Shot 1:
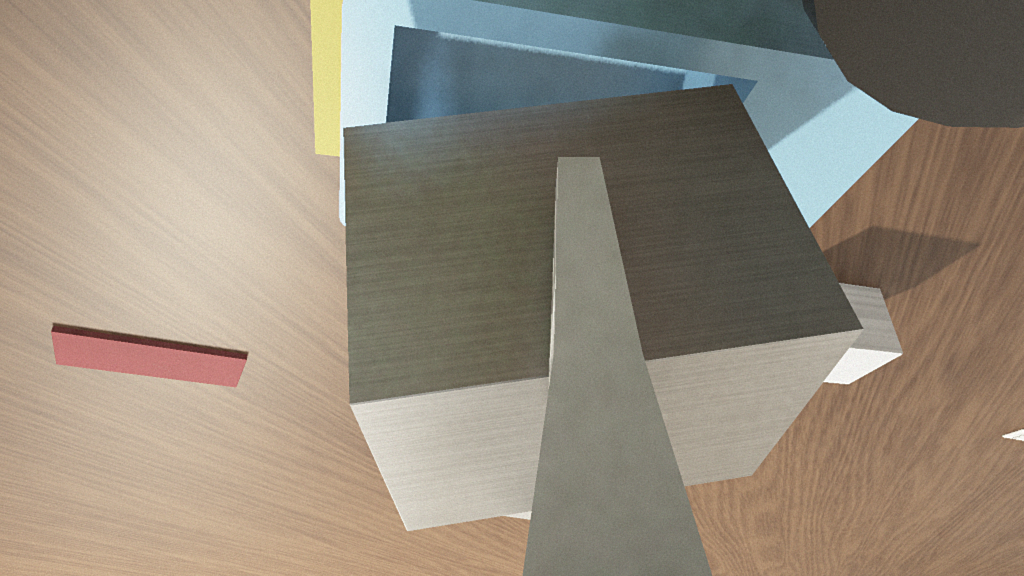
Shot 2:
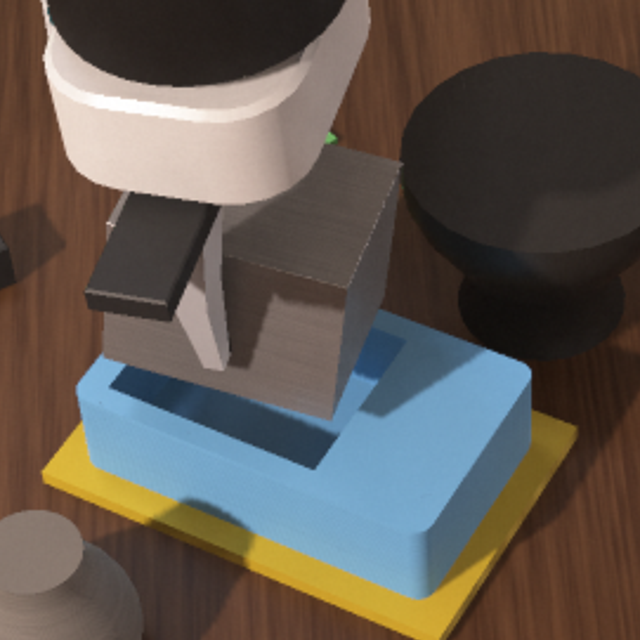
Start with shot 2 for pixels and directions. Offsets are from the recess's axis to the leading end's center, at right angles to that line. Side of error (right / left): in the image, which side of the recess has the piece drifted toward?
Left
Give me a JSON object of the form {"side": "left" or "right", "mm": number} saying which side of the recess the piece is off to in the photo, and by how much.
{"side": "left", "mm": 2}
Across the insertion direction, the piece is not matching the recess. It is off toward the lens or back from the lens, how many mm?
Back from the lens, 1 mm.
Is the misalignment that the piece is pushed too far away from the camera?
Yes
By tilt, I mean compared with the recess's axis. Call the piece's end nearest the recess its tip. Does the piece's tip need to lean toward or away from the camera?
It needs to lean away from the camera.
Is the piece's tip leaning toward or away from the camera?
It's leaning toward the camera.
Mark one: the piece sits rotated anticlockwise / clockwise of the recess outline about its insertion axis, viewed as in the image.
anticlockwise
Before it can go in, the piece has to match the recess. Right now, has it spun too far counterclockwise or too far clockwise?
counterclockwise
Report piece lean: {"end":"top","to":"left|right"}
{"end":"top","to":"right"}
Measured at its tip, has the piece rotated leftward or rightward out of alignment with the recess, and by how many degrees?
Leftward, 8°
